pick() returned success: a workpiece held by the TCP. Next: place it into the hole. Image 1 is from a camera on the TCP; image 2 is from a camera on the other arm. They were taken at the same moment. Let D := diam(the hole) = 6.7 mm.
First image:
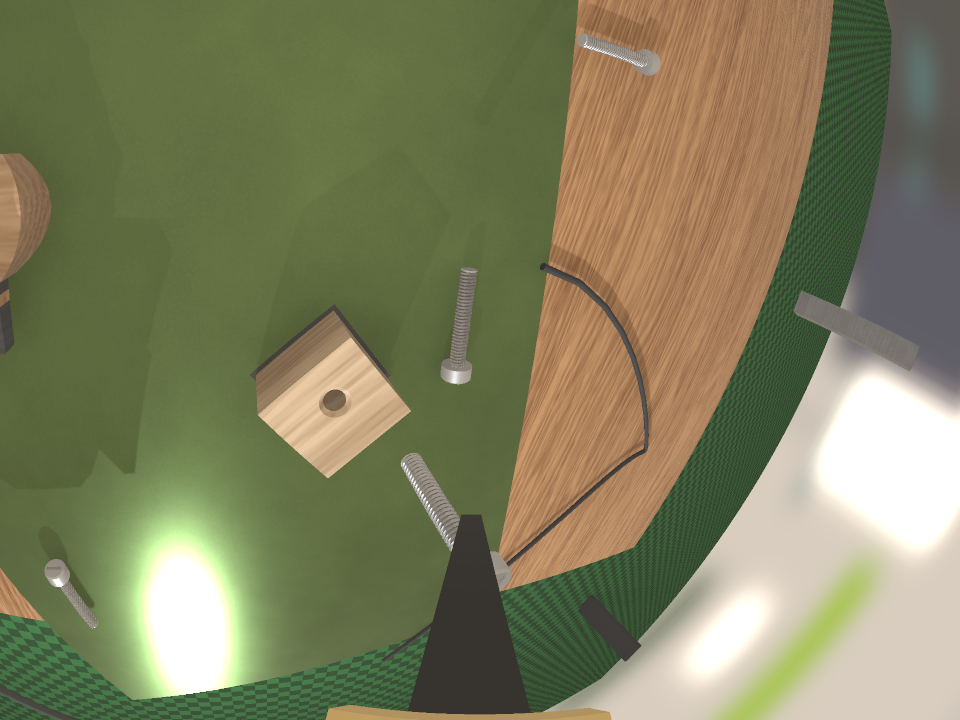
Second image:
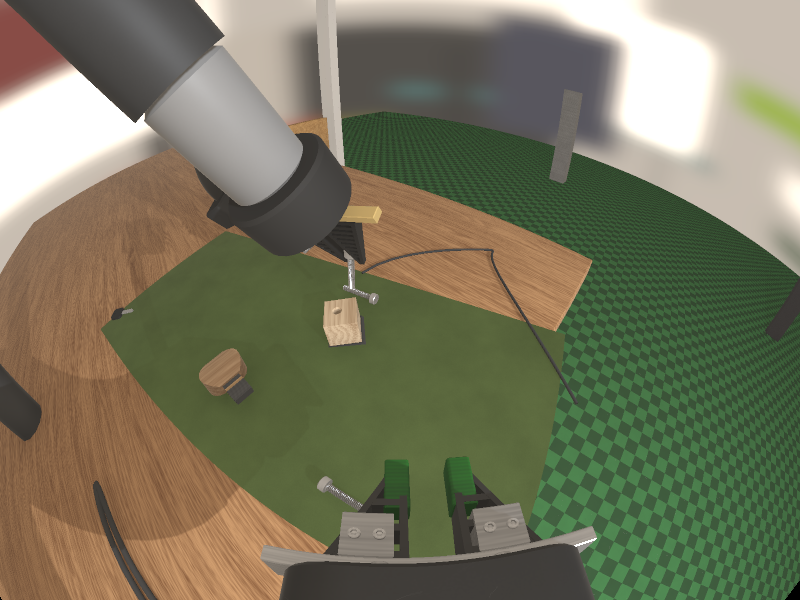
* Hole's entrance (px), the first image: [335, 402]
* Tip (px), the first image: [410, 460]
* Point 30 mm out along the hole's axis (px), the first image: [362, 464]
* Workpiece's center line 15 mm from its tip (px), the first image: [434, 500]
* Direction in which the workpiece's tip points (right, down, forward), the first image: [-0.49, -0.49, 0.72]
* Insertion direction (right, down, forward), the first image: [-0.47, -0.37, 0.80]
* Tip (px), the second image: [351, 287]
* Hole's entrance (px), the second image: [336, 310]
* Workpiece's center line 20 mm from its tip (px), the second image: [351, 270]
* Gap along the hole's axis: 18 mm
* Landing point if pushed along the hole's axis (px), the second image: [355, 302]
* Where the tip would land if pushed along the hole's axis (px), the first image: [389, 426]
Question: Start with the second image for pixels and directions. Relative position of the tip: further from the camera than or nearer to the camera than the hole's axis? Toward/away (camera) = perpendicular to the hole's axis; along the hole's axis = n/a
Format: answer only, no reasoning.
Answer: Further
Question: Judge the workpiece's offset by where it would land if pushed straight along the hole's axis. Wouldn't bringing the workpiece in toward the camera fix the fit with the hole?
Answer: Yes
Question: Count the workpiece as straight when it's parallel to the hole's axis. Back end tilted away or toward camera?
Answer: toward
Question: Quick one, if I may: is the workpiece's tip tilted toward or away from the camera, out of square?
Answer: Away
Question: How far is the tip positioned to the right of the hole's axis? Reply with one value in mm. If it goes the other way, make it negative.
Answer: 18
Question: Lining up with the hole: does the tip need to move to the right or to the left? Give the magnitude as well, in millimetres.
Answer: 18 mm left
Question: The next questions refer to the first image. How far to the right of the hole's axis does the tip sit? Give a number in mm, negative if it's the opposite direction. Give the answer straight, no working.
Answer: 11
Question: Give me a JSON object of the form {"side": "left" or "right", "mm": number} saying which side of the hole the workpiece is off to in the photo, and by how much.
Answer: {"side": "right", "mm": 11}
